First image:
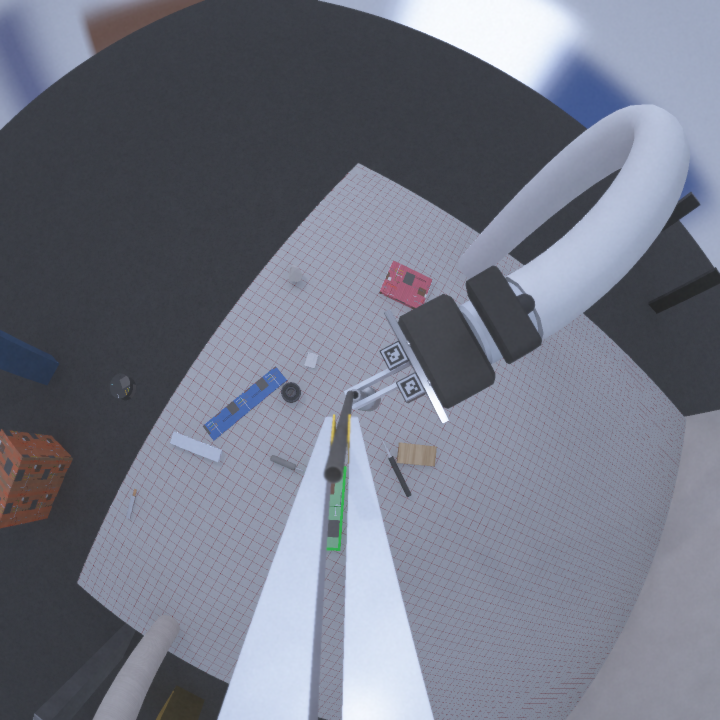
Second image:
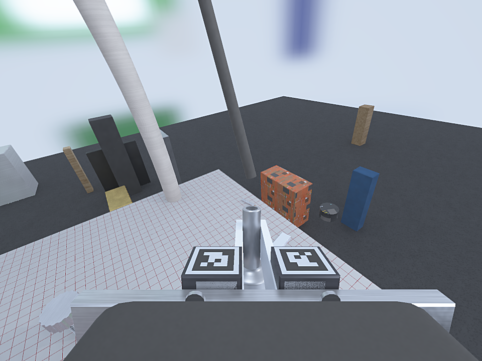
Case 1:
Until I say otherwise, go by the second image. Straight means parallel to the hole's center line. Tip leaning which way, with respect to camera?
Away from the camera.
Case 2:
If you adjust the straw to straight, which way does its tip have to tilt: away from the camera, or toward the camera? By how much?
Toward the camera, 5 degrees
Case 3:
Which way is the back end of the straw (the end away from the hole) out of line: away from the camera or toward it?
Toward it
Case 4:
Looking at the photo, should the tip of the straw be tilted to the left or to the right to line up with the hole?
To the left.
